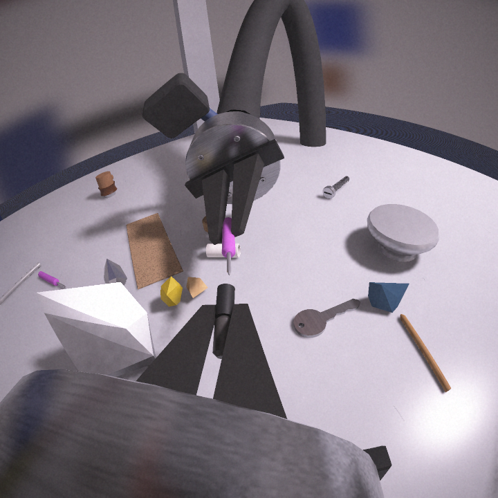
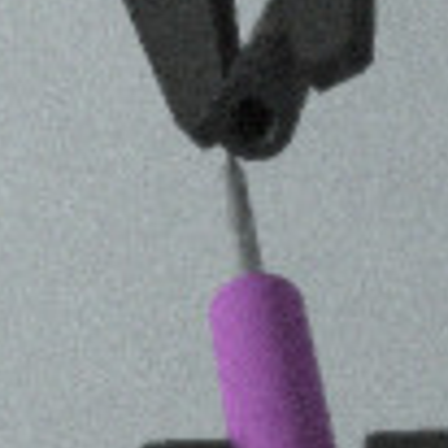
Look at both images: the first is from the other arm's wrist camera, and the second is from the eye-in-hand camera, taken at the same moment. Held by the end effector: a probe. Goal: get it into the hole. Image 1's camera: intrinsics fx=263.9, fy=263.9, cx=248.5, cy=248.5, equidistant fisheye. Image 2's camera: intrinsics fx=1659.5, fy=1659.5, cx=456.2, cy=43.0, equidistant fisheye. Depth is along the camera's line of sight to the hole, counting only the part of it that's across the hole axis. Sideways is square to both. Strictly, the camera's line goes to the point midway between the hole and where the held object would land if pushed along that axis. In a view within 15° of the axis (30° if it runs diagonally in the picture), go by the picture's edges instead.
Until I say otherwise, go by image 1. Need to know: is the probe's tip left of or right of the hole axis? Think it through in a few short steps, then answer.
Tip at (229, 275), hole at (226, 288)
Gap along the axis ≈ 7.5 mm
Pushed straight in, it lands at (228, 288)
Its miss has a component of 2.2 px right
Scale that way ≈ 2.17 px/mm
Offset = 2.2 / 2.17 = 1.0 mm
Final answer: right
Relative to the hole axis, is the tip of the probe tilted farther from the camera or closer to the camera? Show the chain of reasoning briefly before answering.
Tip at (229, 275)
50 mm back along its center line: (228, 230)
If it were straight, that would be at (233, 207)
The difference has a component of 20.1 px farther from the camera
At about 1.18 px/mm, that's 20.1 / 1.18 = 17.0 mm
Its rear end leans asin(17.0 / 50) = 20° that way, so its tip points closer to the camera
Final answer: closer
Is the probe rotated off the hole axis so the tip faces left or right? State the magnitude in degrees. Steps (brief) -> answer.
Tip at (229, 275)
50 mm back along its center line: (228, 230)
If it were straight, that would be at (233, 207)
The difference has a component of 3.4 px left
At about 1.6 px/mm, that's 3.4 / 1.6 = 2.1 mm
Its rear end leans asin(2.1 / 50) = 2° that way, so its tip points right
Final answer: right, 2°
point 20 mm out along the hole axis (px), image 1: (228, 255)
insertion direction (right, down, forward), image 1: [0.00, 0.75, -0.66]
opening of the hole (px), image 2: (252, 121)
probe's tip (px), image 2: (228, 153)
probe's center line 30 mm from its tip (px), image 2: (269, 377)
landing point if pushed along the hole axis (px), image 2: (241, 124)
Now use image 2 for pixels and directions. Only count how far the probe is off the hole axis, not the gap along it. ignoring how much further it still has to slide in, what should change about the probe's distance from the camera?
make it closer
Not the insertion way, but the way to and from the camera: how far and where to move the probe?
0.7 mm closer to the camera
